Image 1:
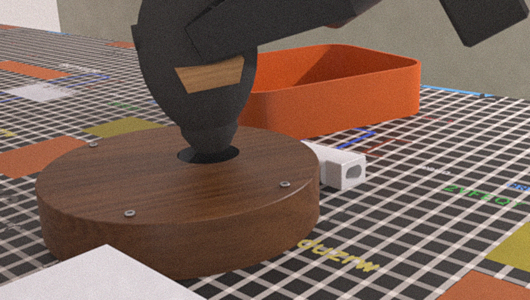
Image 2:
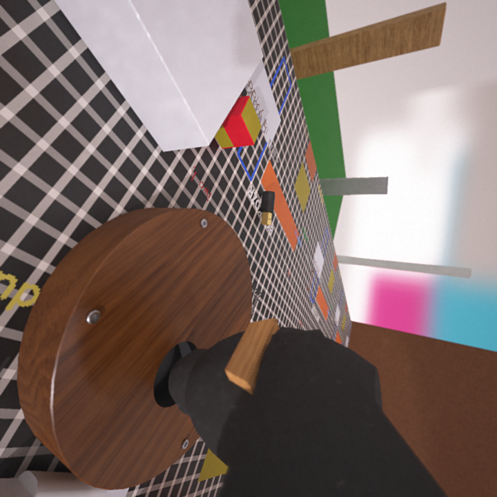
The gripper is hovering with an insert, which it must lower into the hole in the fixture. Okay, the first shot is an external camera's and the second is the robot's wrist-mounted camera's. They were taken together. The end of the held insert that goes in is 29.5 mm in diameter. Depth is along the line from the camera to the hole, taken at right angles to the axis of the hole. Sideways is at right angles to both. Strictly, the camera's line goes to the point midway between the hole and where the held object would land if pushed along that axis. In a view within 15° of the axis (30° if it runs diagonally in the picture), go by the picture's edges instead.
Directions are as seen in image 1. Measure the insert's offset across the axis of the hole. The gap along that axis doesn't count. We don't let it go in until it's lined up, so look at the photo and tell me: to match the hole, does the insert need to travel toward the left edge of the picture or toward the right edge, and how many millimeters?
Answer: Toward the left edge, 2.1 mm
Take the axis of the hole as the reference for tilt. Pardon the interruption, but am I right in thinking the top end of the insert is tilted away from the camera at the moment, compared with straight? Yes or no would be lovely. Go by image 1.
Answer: No
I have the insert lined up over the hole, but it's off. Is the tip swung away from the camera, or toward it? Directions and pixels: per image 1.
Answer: Away from the camera.
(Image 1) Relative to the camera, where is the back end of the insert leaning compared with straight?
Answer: Toward the camera
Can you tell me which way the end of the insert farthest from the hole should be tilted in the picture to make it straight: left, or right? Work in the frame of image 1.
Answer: Right
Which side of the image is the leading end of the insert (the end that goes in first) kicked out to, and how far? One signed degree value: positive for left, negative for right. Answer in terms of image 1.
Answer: -3.9°
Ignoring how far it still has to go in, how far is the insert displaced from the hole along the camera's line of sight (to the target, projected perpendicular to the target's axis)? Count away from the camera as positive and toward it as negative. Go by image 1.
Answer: -1.0 mm
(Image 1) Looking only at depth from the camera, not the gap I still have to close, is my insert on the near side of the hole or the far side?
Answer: It's on the near side.
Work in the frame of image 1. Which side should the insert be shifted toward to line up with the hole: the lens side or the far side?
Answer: the far side
